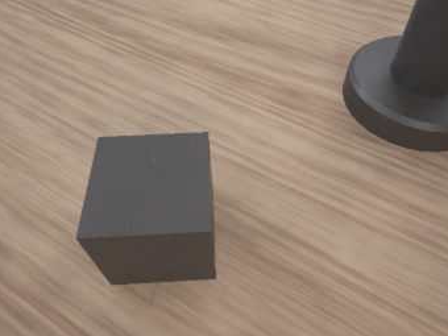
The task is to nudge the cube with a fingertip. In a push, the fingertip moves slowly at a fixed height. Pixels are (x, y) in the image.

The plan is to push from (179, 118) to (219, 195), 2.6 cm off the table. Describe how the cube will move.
It slides, and turns clockwise by about 40° (seen from above).
